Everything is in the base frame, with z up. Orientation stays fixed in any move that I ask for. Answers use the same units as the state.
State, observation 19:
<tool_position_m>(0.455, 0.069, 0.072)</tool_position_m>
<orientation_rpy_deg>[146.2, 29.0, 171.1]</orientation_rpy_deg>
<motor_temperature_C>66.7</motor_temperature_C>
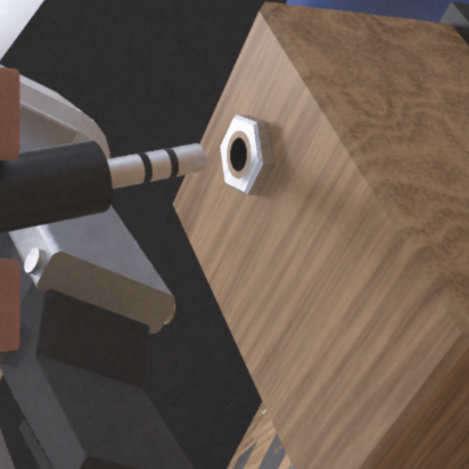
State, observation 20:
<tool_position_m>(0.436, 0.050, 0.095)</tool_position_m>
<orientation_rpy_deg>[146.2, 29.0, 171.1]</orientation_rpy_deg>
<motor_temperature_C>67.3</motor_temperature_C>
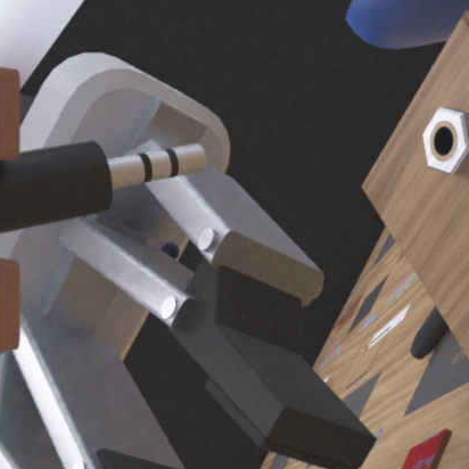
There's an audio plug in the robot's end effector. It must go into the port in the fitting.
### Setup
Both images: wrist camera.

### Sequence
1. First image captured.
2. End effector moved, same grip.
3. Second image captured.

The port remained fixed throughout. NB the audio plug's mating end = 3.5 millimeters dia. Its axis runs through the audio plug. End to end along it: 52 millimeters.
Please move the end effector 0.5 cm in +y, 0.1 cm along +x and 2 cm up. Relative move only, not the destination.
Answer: (0.001, 0.005, 0.020)

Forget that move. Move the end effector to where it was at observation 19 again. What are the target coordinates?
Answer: (0.455, 0.069, 0.072)
